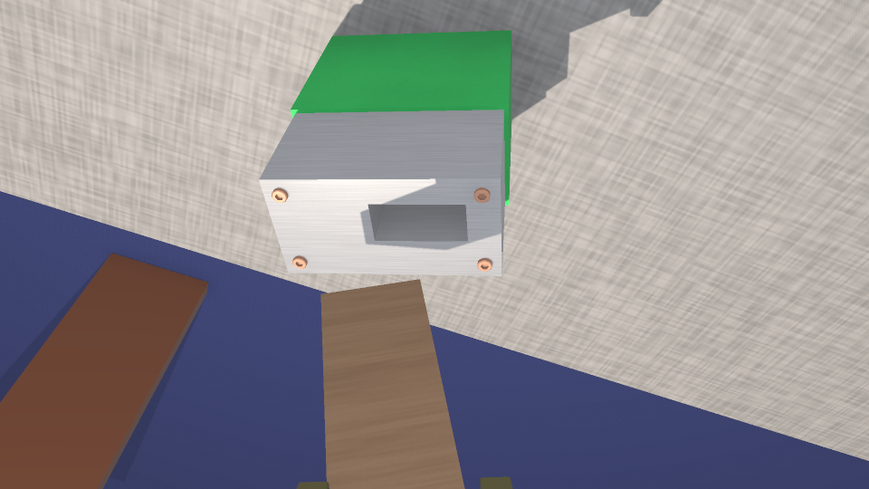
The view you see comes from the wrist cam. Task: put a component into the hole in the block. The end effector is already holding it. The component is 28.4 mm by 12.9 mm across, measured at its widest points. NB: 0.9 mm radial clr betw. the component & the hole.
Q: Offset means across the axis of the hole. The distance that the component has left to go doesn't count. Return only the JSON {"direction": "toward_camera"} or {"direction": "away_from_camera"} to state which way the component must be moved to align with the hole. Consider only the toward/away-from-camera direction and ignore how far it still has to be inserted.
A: {"direction": "toward_camera"}
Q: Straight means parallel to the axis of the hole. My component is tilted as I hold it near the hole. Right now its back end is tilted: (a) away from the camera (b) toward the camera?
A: b
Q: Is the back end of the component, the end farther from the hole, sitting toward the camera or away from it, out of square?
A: Toward the camera
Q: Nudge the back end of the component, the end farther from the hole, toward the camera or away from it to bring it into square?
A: Away from it
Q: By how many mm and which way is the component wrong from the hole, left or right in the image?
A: 8.0 mm left
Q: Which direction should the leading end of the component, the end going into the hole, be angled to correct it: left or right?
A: right
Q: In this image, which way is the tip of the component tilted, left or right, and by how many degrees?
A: Left, 15 degrees
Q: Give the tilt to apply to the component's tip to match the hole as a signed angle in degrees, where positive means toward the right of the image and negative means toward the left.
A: +15°
